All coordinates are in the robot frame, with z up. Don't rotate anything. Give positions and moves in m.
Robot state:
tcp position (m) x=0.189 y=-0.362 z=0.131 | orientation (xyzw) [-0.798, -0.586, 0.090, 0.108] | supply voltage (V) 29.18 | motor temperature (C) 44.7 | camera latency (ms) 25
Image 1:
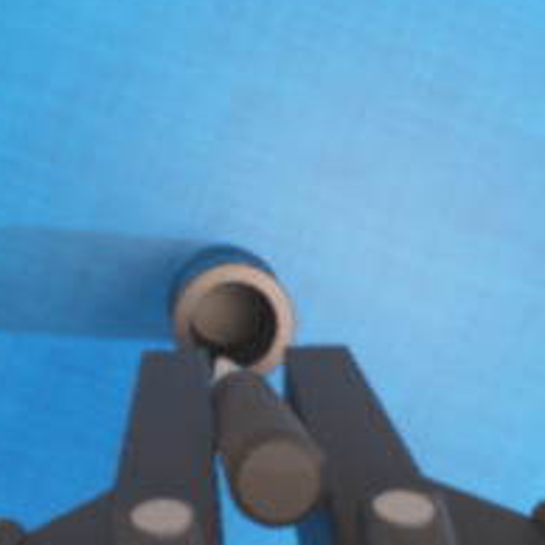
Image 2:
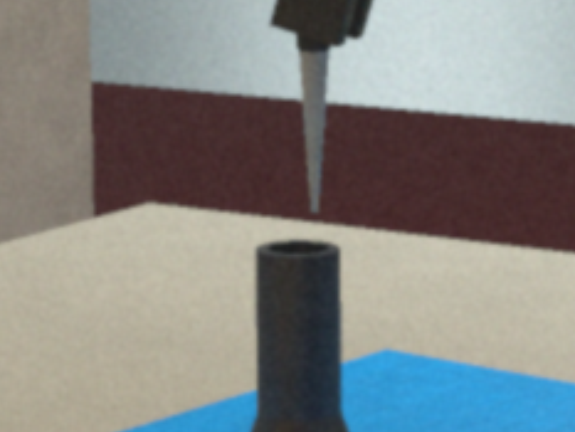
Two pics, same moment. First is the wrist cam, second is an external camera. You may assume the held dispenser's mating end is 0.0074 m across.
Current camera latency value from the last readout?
25 ms
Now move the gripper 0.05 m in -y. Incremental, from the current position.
x=0.000 y=-0.050 z=0.000
